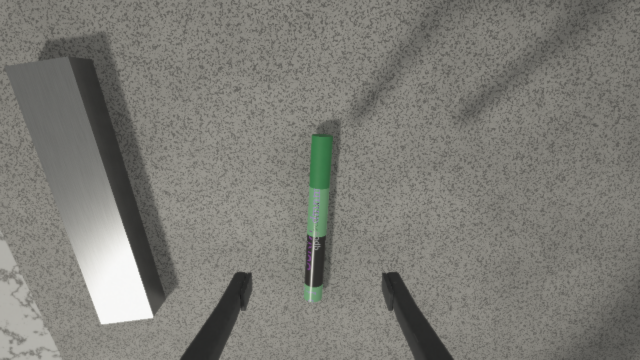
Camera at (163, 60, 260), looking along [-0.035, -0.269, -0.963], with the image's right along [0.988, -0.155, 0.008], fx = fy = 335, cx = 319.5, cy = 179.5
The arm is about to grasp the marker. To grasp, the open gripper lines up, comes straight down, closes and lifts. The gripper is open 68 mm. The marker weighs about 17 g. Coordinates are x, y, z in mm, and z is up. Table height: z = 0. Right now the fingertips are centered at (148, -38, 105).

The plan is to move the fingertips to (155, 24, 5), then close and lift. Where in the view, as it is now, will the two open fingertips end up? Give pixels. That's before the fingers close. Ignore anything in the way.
(269, 135) and (358, 136)

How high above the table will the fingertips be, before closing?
5 mm

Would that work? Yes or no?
Yes
